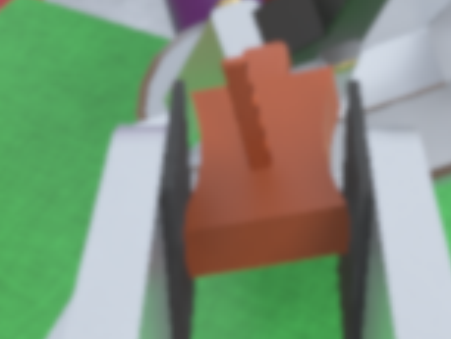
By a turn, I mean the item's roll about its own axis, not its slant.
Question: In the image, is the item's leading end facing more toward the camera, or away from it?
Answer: Away
